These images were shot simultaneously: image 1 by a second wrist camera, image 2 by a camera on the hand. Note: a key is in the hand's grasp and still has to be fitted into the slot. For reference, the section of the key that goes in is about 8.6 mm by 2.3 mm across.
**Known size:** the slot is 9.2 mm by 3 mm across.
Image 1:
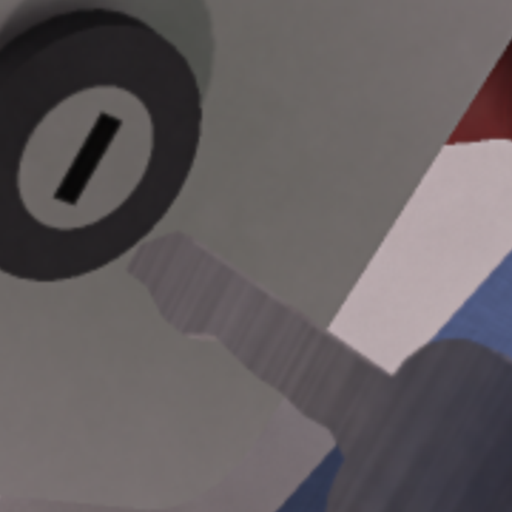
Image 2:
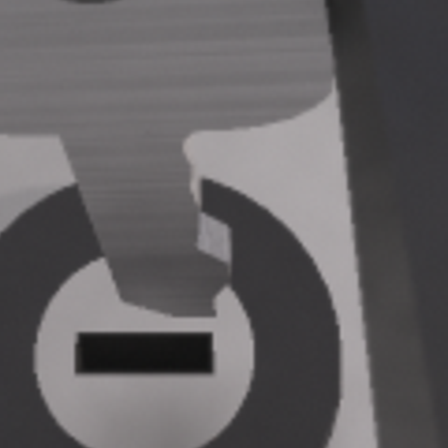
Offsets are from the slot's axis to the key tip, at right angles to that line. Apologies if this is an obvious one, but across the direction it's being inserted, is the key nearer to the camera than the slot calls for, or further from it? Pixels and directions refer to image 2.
nearer

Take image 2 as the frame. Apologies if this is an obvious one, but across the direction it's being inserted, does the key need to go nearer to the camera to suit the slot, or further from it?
further

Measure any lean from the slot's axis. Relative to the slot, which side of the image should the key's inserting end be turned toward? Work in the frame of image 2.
Left

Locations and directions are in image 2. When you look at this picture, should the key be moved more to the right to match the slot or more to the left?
left

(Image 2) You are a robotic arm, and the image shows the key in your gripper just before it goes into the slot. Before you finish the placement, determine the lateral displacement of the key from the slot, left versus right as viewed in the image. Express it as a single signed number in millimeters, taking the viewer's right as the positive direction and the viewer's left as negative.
+3.8 mm

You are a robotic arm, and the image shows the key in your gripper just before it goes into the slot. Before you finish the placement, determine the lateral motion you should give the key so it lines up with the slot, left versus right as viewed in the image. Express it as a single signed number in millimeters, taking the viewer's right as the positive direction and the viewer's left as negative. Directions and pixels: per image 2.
-3.8 mm
